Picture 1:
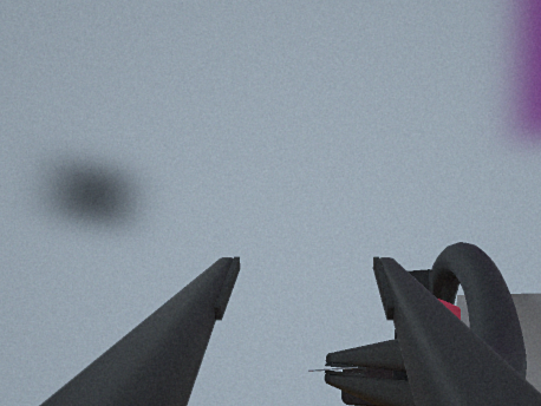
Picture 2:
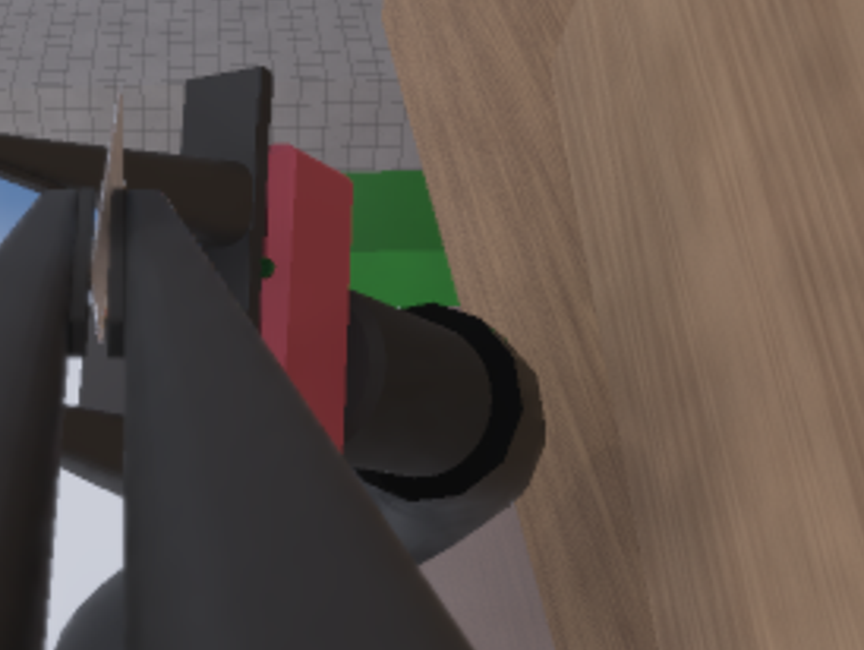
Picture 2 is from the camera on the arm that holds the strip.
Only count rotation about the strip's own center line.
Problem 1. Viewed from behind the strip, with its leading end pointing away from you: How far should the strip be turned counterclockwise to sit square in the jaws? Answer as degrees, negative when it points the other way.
9
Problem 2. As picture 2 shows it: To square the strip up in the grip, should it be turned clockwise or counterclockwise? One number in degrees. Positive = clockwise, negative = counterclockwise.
-9
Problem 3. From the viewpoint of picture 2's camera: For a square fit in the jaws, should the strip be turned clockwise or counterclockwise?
Counterclockwise
